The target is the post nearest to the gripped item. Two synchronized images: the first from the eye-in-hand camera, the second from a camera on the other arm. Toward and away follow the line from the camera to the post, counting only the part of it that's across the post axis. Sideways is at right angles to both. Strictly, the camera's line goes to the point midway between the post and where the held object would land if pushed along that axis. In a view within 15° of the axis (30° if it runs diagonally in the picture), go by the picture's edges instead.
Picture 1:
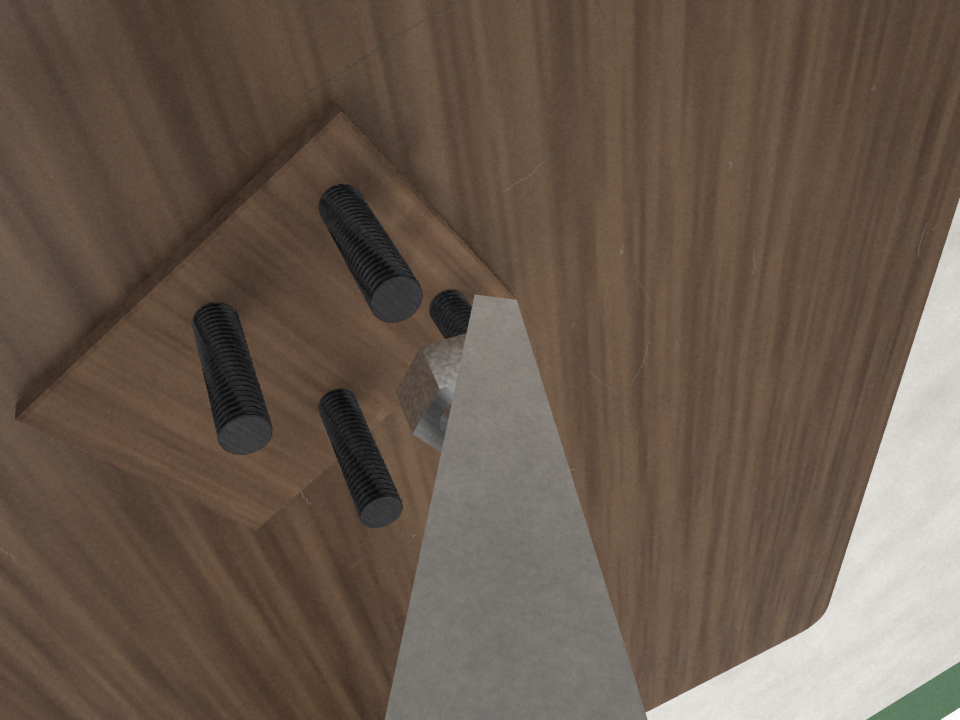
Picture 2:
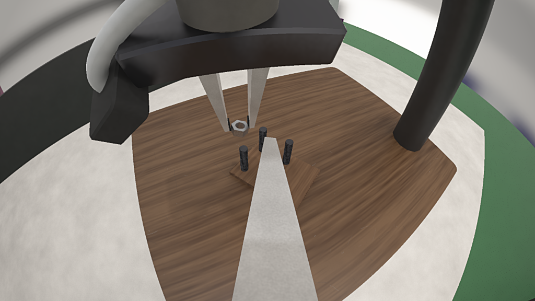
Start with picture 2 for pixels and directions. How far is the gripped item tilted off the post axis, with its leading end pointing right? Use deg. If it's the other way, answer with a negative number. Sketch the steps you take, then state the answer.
Leading end at (239,131)
10 mm back along its center line: (240,124)
If it were straight, that would be at (238,124)
The difference has a component of 1.6 px right
At about 0.99 px/mm, that's 1.6 / 0.99 = 1.6 mm
Its tail end leans asin(1.6 / 10) = 9° that way, so its leading end points left
So: -9
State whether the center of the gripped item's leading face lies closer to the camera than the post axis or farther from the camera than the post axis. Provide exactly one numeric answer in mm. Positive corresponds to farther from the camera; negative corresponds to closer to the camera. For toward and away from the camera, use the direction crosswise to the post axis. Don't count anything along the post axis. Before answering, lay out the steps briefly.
Picture 2: leading end at (239,131), post at (243,148)
Picture 1: leading end at (453,372), post at (397,300)
Let g be the gap along the axis, d the offset away from picture 2's camera, and s the offset to the right in picture 2
s ≈ -3.6 mm
In picture 2 it looks 17.3 mm out along the axis: 0.68 g + 0.74 d + 0.01 s = 17.3
In picture 1 it looks 1.8 mm across the axis (right is positive): 0.82 d - 0.58 s = 1.8
Solving: g = 25.9 mm, d = -0.4 mm
So: -0.4
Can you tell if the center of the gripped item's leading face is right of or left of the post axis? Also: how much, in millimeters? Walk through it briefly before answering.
Leading end at (239,131), post at (243,148)
Gap along the axis ≈ 26.0 mm
Pushed straight on, it lands at (240,148)
Its miss has a component of 3.1 px left
Scale that way ≈ 0.88 px/mm
Offset = 3.1 / 0.88 = 3.5 mm
So: left, 3.5 mm
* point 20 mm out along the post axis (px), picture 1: (437,367)
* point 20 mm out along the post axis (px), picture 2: (242,135)
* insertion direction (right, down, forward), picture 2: [-0.05, 0.69, 0.73]
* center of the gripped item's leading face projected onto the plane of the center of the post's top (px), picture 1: (399,283)
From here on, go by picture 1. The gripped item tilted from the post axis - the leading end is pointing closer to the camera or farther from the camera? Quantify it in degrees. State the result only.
closer, 8°
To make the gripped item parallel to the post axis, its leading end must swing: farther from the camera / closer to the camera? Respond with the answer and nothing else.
farther
